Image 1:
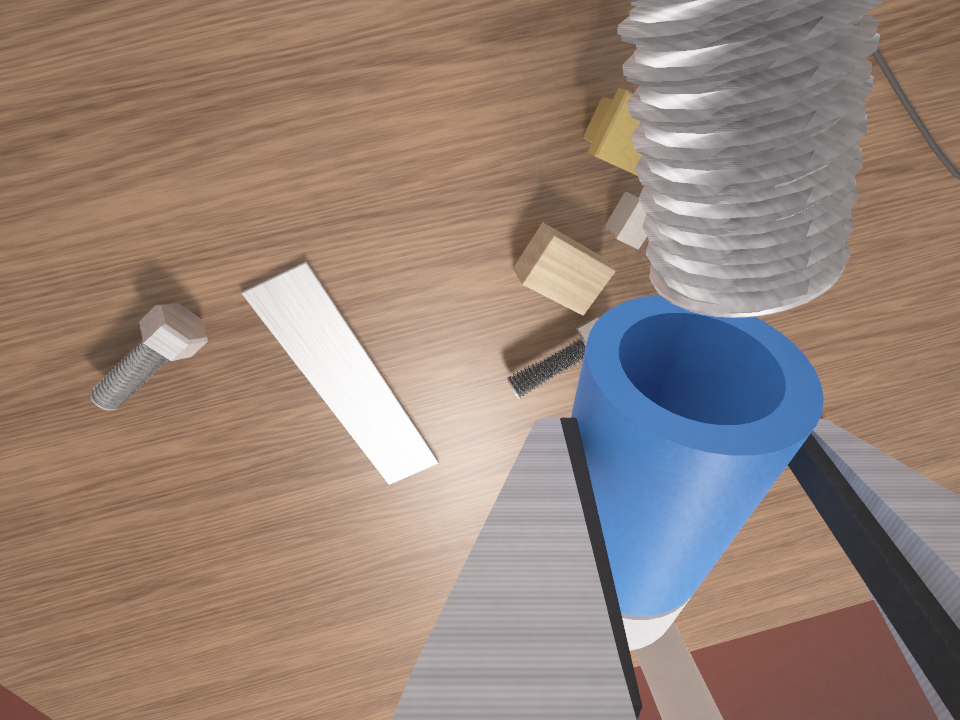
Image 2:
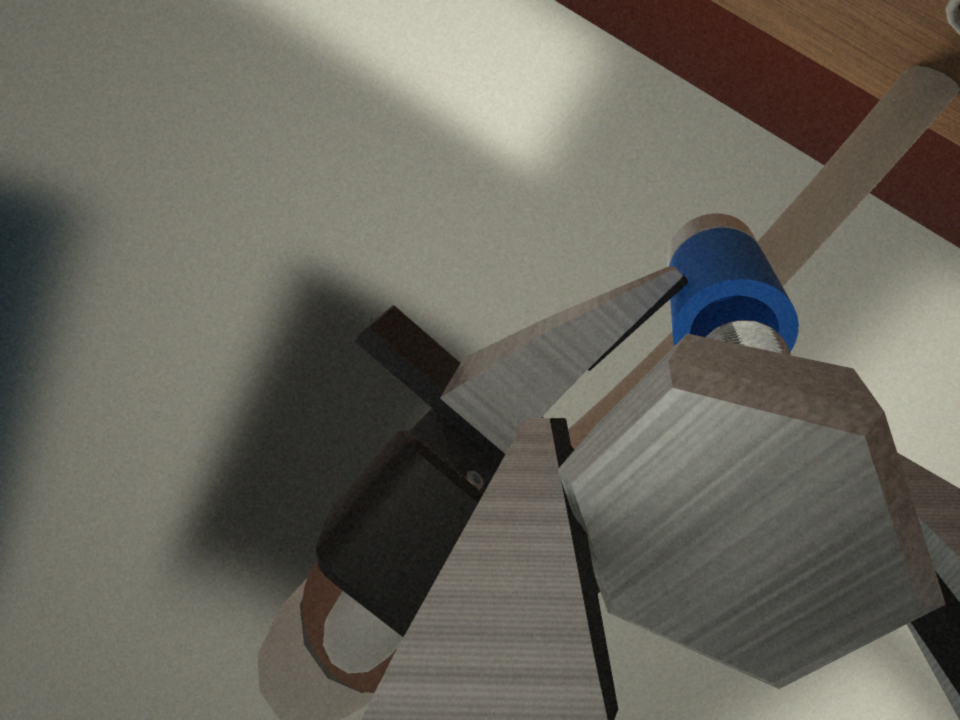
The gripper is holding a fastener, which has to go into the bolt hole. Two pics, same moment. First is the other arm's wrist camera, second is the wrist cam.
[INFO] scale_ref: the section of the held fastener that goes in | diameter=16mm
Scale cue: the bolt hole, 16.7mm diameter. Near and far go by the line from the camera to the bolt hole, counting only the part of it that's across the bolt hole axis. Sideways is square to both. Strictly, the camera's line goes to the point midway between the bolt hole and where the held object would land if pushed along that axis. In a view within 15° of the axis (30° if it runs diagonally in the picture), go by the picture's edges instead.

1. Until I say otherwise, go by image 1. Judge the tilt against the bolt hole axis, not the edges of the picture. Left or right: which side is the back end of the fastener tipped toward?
Left

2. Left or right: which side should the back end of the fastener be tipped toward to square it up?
Right
